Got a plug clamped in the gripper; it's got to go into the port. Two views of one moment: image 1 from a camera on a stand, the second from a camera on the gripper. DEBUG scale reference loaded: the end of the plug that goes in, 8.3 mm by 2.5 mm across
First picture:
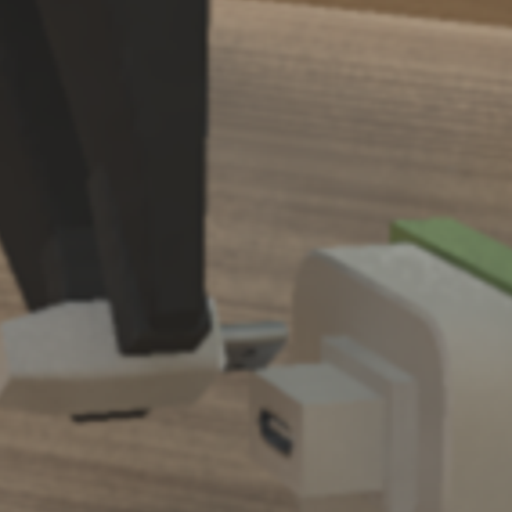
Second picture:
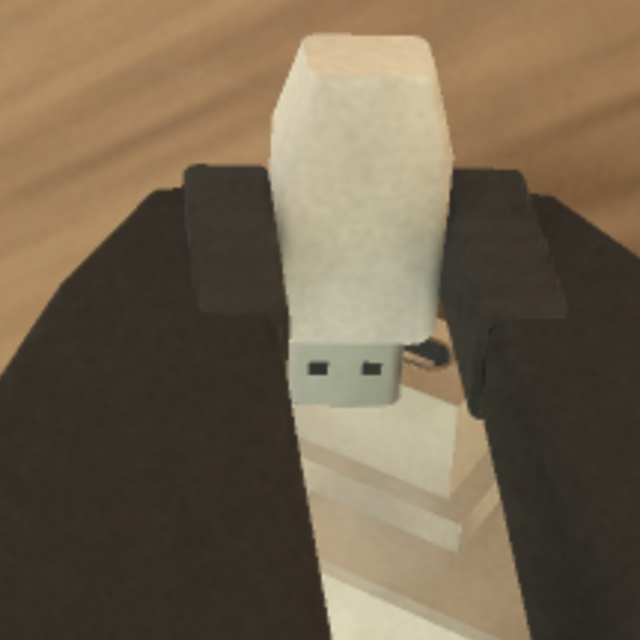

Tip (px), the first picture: (274, 345)
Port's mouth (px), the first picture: (275, 431)
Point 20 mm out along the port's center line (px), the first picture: (69, 448)
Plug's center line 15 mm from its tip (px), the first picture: (120, 356)
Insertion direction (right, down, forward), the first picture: [0.92, -0.06, 0.40]
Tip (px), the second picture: (339, 396)
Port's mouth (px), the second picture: (392, 340)
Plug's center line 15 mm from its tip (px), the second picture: (355, 212)
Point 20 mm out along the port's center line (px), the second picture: (416, 98)
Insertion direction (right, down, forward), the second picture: [-0.02, 0.90, 0.43]
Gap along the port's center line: 0.2 mm
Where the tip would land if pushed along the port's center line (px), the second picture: (339, 398)
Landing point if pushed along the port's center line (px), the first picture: (276, 345)

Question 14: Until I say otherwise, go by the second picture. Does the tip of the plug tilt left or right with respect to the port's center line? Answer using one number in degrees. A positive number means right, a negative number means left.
0

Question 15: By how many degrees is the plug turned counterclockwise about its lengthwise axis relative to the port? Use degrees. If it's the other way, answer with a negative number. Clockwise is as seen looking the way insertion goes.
34

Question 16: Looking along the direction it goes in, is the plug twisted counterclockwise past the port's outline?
Yes.

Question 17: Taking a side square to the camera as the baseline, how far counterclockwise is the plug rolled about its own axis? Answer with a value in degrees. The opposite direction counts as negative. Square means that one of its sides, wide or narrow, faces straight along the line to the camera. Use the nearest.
9

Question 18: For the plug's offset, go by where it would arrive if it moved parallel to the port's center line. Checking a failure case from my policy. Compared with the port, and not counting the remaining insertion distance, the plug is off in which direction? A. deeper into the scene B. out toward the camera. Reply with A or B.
B

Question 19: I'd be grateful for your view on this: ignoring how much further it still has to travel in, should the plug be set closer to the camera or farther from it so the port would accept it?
farther
